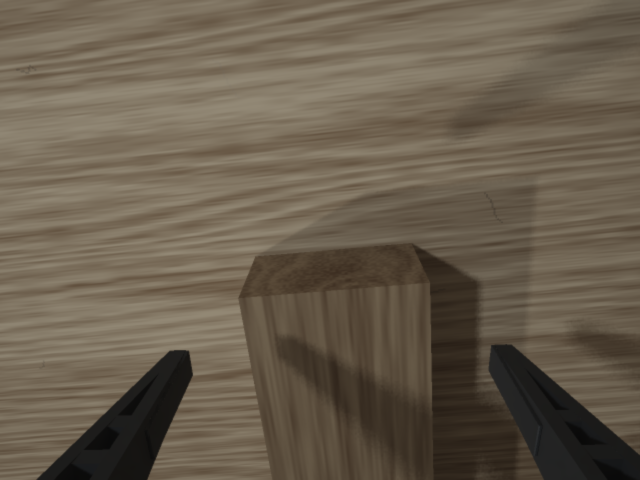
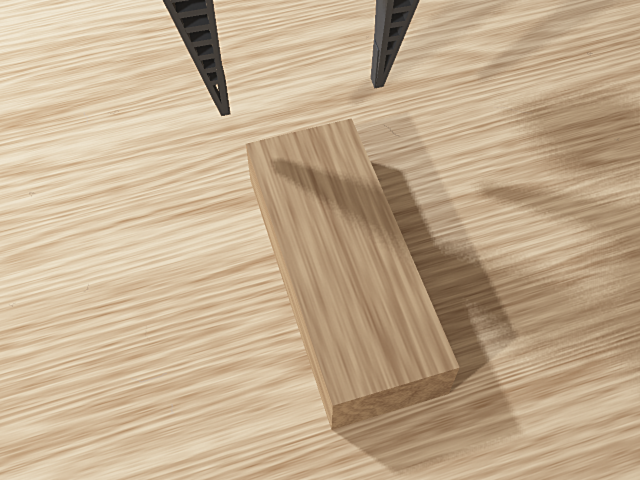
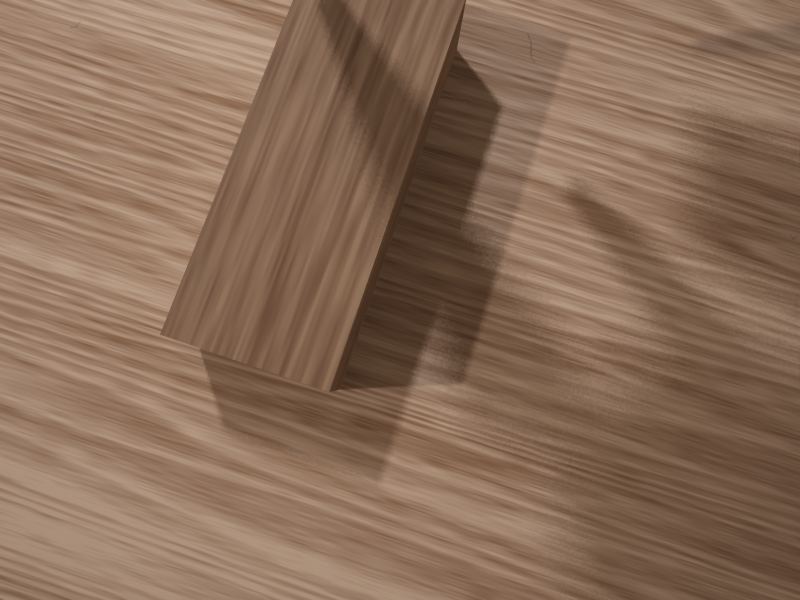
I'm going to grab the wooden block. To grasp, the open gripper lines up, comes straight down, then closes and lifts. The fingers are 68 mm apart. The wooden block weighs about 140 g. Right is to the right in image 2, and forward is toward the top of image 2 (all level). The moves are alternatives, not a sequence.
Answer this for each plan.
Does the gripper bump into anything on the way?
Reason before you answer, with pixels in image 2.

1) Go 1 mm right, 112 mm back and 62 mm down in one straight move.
Path of the gripper's tip: (301, 96) to (302, 373)
Height above the table: 60 mm to -2 mm
After 59 mm, a finger hits the wooden block at (375, 214).
Answer: Yes

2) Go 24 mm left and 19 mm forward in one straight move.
Path of the gripper's tip: (301, 96) to (251, 66)
Height above the table: 60 mm to 60 mm
Nothing is in the way.
Answer: No

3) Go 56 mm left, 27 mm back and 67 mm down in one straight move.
Path of the gripper's tip: (301, 96) to (195, 223)
Height above the table: 60 mm to -8 mm
After 40 mm, a finger hits the wooden block at (322, 147).
Answer: Yes

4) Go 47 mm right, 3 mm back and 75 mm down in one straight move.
Path of the gripper's tip: (301, 96) to (390, 193)
Height above the table: 60 mm to -15 mm
After 34 mm, a finger hits the wooden block at (270, 144).
Answer: Yes
